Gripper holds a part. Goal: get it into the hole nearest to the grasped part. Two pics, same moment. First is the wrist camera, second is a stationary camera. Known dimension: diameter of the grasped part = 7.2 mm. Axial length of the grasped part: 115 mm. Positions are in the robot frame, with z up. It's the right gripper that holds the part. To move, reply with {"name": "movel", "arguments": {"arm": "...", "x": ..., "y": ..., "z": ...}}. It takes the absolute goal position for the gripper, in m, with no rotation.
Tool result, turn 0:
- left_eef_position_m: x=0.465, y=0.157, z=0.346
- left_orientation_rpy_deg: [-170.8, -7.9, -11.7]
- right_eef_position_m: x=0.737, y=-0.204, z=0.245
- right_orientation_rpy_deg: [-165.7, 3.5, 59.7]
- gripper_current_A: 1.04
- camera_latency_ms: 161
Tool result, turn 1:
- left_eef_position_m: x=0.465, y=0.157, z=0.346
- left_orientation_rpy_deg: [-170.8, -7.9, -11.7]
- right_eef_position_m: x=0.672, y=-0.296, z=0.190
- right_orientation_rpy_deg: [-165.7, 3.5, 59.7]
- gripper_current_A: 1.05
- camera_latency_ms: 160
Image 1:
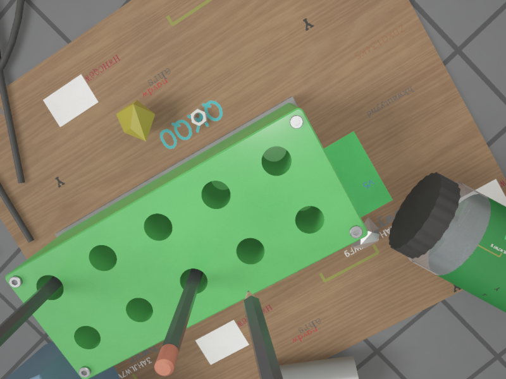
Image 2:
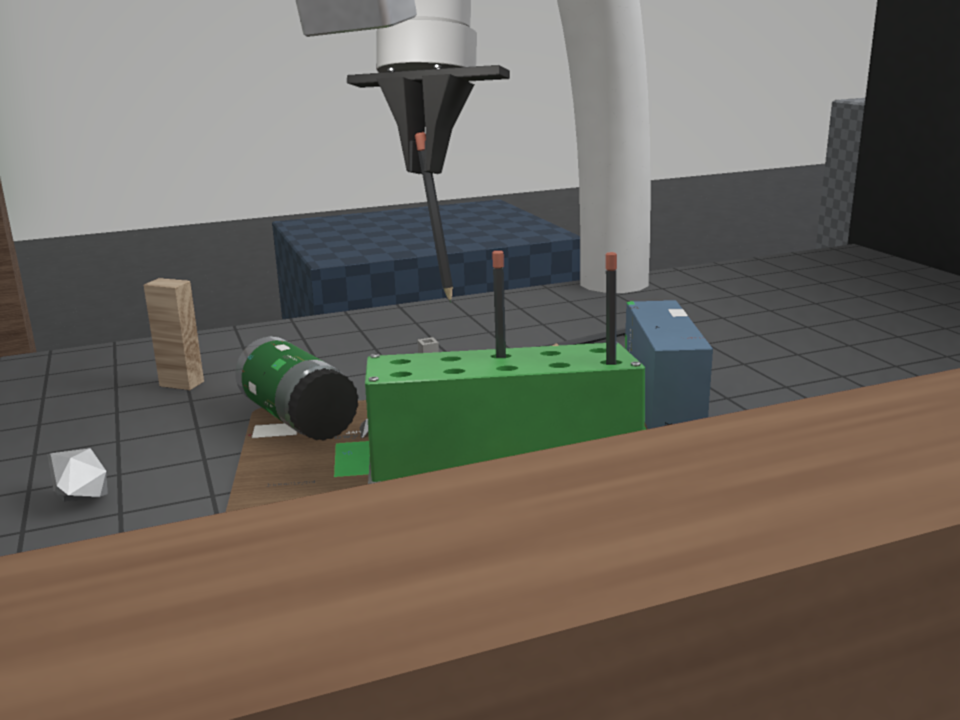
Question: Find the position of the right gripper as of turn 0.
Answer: x=0.737, y=-0.204, z=0.245
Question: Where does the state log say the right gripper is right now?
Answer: x=0.672, y=-0.296, z=0.190
